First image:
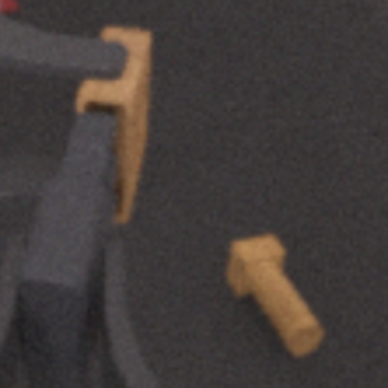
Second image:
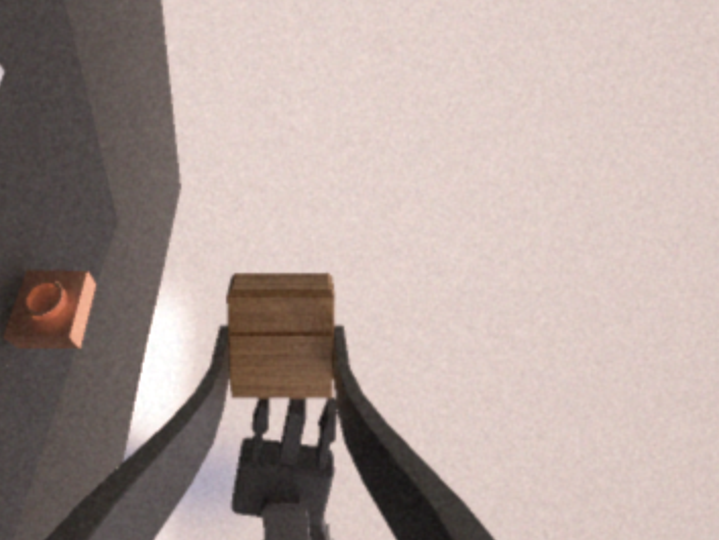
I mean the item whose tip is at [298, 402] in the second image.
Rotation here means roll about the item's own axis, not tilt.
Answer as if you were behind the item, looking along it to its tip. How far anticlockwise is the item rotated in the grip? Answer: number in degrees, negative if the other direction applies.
2
